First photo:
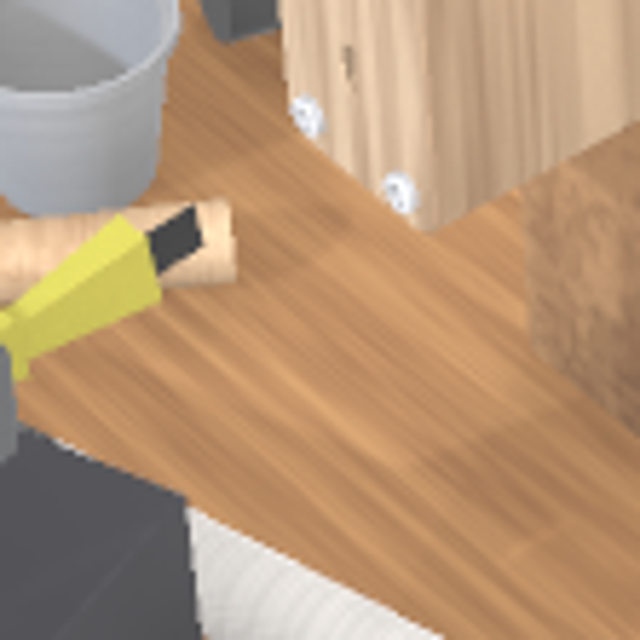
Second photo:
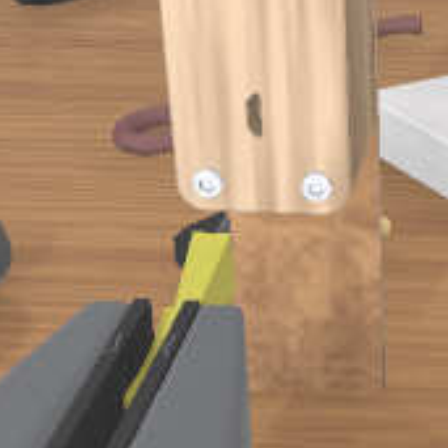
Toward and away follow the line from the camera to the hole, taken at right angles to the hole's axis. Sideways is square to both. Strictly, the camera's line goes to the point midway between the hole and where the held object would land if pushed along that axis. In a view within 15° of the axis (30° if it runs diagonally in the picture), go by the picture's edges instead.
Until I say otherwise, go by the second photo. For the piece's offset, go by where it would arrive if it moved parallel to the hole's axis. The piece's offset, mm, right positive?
4.9 mm
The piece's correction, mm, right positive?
-4.9 mm
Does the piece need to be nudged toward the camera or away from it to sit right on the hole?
Toward it
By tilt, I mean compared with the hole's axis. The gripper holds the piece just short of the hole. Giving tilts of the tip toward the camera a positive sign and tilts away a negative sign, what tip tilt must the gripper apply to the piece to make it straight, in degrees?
-7°
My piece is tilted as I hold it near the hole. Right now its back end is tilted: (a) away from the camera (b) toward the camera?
a
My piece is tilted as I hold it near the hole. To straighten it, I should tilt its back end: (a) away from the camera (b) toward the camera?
b
